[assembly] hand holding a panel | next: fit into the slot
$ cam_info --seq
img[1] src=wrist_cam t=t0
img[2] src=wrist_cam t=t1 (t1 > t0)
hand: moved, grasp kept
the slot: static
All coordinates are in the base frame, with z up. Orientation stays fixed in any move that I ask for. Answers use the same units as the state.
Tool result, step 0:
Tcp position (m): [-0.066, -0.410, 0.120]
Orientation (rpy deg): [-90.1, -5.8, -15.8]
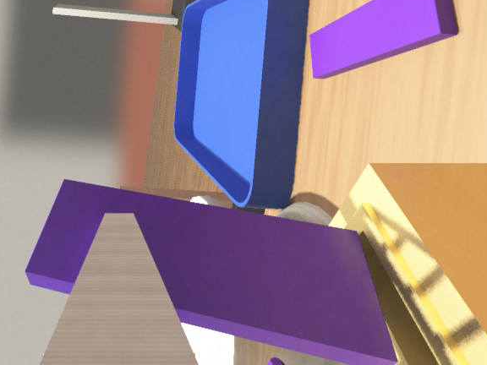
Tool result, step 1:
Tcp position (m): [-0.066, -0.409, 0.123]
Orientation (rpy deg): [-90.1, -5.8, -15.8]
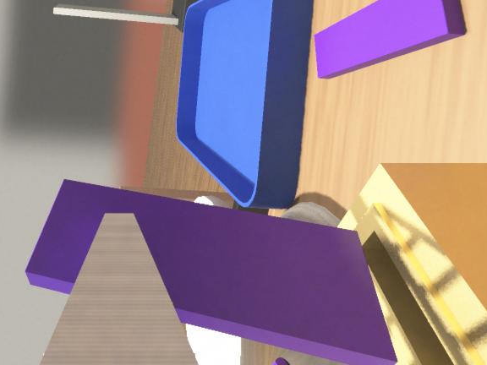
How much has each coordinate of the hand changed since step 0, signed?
[0.000, 0.001, 0.003]
